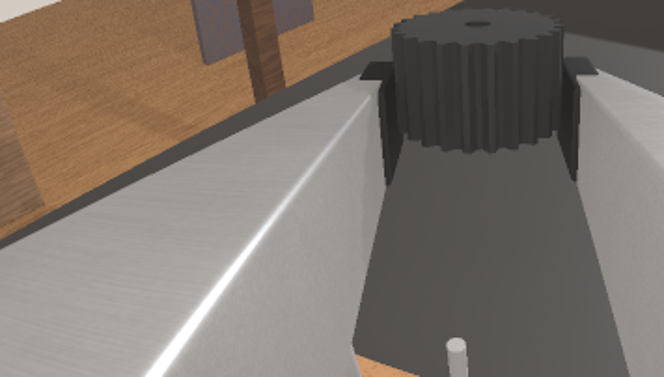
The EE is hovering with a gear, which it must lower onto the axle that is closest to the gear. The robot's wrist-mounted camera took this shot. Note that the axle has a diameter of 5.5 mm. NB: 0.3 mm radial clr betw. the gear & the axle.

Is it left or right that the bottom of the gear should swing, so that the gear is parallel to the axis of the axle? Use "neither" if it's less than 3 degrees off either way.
neither
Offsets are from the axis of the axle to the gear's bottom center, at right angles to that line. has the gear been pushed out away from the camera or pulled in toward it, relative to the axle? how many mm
pushed out away from the camera, 8.6 mm
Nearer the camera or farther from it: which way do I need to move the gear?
Nearer the camera.
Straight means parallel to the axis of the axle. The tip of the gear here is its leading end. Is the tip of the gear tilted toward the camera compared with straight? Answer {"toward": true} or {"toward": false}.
{"toward": true}
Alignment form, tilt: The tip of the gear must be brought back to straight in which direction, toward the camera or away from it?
The tip must be brought back 8° away from the camera.
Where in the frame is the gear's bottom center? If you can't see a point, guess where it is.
(479, 119)
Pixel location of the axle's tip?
(456, 344)
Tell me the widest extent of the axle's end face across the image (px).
19 px
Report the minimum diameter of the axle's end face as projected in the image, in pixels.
14 px
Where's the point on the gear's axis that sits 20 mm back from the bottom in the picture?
(477, 34)
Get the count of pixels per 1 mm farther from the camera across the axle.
2.6
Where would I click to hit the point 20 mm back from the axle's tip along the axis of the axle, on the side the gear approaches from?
(451, 299)
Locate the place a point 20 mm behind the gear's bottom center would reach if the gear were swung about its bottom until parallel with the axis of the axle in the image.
(477, 38)
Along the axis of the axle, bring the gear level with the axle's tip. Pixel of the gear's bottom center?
(486, 321)
